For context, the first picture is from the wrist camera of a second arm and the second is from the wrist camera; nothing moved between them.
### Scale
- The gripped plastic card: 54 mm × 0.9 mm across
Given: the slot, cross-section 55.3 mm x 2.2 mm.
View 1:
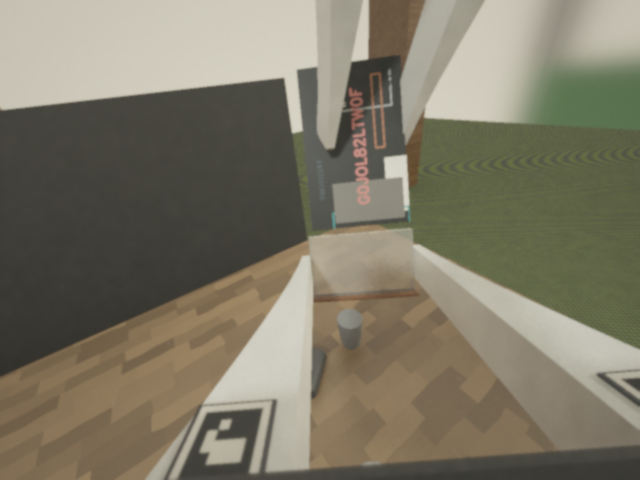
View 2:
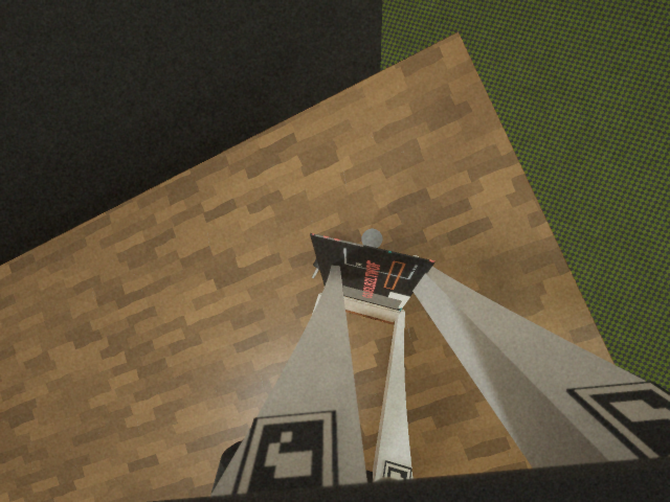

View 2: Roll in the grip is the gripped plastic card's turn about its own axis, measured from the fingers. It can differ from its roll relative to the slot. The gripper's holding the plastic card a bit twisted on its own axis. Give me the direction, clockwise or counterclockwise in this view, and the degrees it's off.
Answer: Clockwise, 21.0°
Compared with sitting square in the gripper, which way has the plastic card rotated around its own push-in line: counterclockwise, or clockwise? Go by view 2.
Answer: It has rotated clockwise, by 21.0 degrees.
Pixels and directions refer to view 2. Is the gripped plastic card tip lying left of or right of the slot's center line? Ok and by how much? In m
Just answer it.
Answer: 0.0007 m right
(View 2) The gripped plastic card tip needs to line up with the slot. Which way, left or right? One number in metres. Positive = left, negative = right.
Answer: 0.0007
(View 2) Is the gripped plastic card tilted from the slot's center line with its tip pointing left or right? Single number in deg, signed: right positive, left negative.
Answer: 0.2
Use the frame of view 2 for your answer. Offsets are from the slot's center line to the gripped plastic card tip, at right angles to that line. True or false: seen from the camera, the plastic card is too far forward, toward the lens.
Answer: True
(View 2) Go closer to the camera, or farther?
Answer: Farther.
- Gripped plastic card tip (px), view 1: (360, 226)
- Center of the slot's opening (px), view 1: (359, 232)
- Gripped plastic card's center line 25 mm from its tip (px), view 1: (356, 180)
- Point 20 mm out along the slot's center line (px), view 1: (356, 197)
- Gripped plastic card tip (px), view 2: (362, 300)
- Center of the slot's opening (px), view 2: (361, 299)
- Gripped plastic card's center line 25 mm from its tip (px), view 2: (363, 289)
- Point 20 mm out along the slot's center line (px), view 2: (362, 291)
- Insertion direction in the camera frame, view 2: [0.06, 0.43, 0.90]
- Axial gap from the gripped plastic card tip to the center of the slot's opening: 0.0037 m
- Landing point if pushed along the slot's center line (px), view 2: (361, 301)
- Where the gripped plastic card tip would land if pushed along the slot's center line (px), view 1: (360, 232)
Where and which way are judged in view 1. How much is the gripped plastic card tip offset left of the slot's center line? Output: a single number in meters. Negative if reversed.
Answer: -0.0010
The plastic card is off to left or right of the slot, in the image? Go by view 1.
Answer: Right
